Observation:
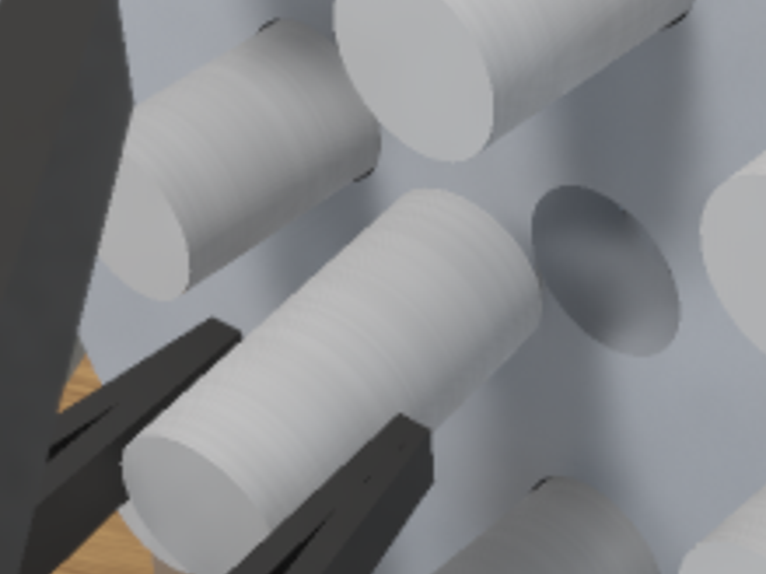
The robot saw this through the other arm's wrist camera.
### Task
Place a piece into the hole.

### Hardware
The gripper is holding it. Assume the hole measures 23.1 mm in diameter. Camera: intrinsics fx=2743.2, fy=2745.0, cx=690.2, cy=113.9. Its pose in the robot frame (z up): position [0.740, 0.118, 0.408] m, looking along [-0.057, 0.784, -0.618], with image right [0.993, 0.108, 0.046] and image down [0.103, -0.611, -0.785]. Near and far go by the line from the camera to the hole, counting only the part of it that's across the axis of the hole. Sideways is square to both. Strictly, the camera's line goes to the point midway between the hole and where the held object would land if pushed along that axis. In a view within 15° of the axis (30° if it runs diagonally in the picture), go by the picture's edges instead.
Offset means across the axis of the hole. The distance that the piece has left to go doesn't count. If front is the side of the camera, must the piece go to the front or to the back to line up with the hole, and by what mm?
To the front, 5.3 mm.
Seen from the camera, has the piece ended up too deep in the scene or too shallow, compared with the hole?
Too deep
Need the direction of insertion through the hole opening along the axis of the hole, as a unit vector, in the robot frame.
[0.55, 0.84, 0.00]
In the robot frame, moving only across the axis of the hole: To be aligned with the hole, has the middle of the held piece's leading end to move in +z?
No
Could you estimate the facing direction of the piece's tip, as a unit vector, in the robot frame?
[0.45, 0.89, 0.05]
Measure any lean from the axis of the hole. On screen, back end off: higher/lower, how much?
Lower, 7°
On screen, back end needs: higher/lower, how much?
Higher, 7°
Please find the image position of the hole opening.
[604, 271]
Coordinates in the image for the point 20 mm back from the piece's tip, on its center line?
[356, 369]
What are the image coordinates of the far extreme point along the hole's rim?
[558, 303]
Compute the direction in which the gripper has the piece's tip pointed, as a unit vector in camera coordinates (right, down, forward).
[0.55, -0.54, 0.64]
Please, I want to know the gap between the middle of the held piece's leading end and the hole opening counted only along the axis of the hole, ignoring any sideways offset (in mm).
11.8 mm
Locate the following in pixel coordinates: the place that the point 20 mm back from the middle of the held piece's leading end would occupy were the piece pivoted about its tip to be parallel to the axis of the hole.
[341, 354]
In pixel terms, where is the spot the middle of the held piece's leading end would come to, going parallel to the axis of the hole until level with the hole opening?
[532, 218]
